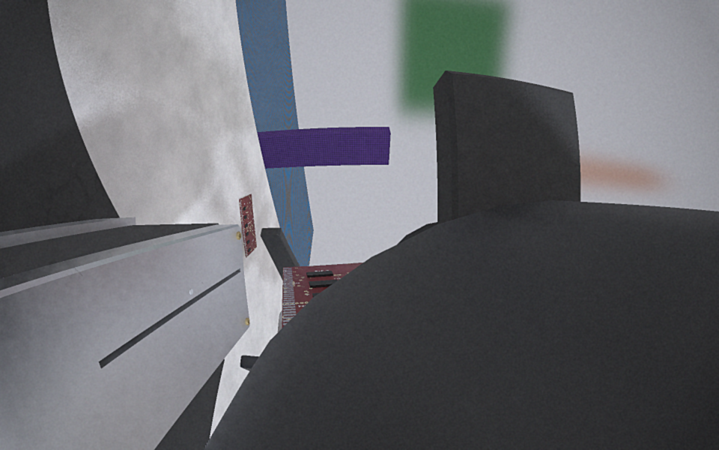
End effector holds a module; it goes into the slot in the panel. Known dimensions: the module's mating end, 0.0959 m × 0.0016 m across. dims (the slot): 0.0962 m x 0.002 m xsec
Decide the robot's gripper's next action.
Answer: Tilt the module's rear end 5 degrees down in the image and 13 degrees toward the camera, pivoting on its leading end. Move the module 1 mm down in the image and 5 mm away from the camera. Then slide it straight in.
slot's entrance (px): (192, 301)
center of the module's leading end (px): (282, 305)
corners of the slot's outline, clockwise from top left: (104, 357), (238, 269), (239, 272), (106, 364)
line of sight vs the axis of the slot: 58 degrees
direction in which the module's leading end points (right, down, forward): [-0.97, 0.04, -0.24]
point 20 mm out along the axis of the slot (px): (241, 305)
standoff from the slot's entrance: 36 mm
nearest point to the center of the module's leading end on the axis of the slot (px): (286, 307)
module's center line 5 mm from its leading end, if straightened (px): (297, 305)
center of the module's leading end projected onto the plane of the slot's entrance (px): (185, 299)
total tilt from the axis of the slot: 14 degrees
